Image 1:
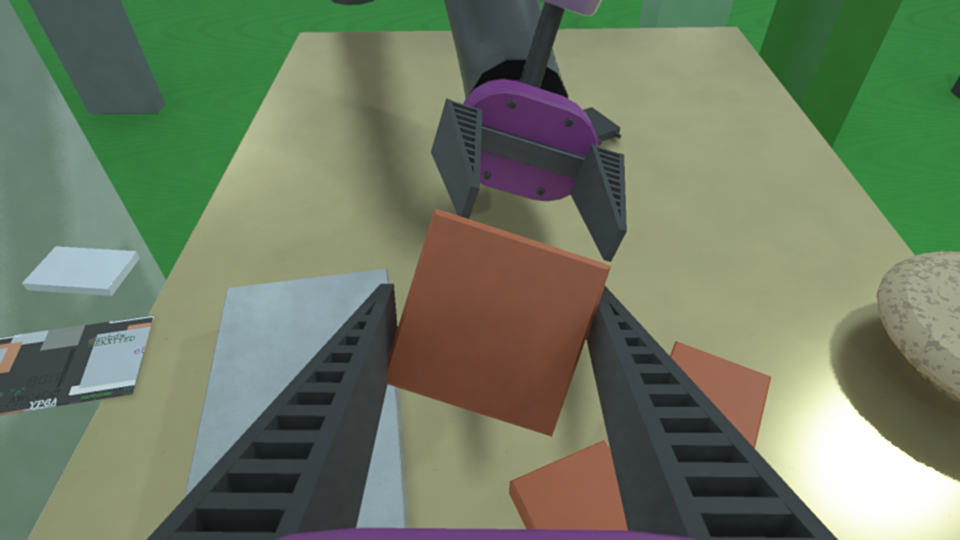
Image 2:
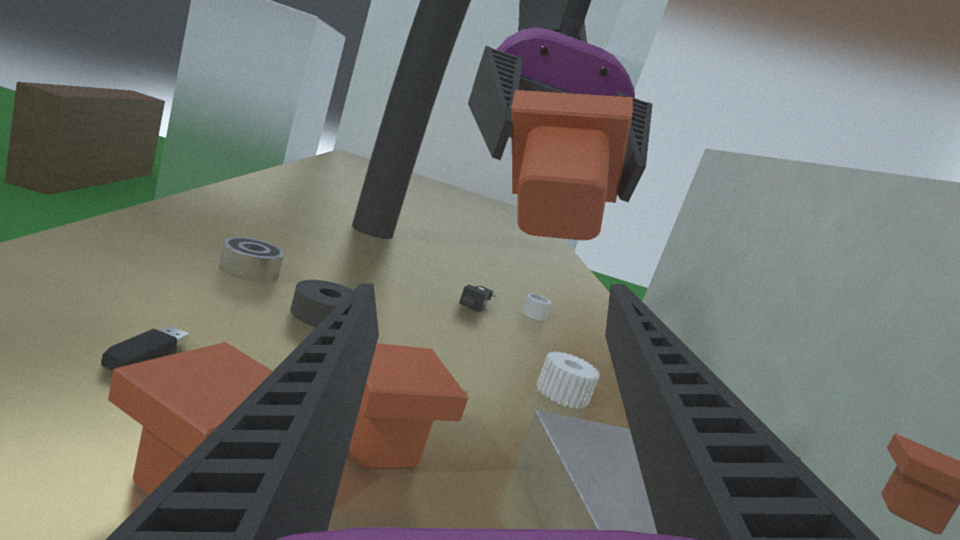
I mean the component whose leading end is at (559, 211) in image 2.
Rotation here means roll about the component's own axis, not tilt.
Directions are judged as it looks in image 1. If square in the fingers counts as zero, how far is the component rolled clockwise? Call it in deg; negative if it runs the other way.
18
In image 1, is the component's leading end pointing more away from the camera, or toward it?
away
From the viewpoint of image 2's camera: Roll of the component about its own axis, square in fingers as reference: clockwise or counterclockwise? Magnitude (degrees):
counterclockwise, 18°
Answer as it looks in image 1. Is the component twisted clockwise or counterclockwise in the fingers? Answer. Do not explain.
clockwise
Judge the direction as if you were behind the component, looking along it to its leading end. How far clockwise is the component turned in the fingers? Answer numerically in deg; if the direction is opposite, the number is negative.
18
